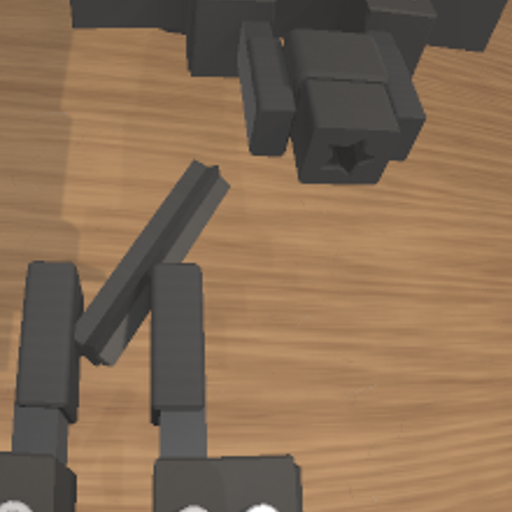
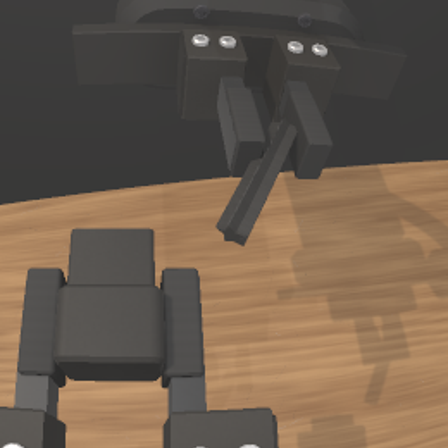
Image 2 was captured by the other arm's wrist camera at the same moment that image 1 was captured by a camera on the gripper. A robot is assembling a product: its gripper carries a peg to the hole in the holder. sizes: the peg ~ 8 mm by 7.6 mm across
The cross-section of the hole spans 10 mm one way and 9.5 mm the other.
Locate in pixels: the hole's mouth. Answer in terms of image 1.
(348, 158)
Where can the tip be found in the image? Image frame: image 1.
(210, 174)
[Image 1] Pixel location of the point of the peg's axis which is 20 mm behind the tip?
(153, 258)
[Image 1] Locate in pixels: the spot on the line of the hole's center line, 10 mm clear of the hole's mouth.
(359, 202)
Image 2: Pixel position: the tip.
(231, 235)
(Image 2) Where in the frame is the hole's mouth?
(114, 247)
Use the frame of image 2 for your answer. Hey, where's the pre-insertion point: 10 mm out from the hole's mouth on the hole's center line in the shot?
(115, 208)
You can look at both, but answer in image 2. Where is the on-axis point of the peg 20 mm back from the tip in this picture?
(262, 174)
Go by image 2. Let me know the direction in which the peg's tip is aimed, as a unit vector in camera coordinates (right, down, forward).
[-0.50, 0.76, -0.41]
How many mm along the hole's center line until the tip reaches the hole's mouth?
4 mm
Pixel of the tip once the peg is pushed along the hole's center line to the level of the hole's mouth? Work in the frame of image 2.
(233, 250)
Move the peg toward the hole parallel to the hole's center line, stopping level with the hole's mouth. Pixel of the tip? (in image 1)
(209, 158)
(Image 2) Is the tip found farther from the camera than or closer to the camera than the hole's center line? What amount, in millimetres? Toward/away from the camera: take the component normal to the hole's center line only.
4 mm farther
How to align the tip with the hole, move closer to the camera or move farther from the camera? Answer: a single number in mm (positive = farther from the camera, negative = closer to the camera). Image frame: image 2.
-4
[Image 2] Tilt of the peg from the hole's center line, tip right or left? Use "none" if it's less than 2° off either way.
left
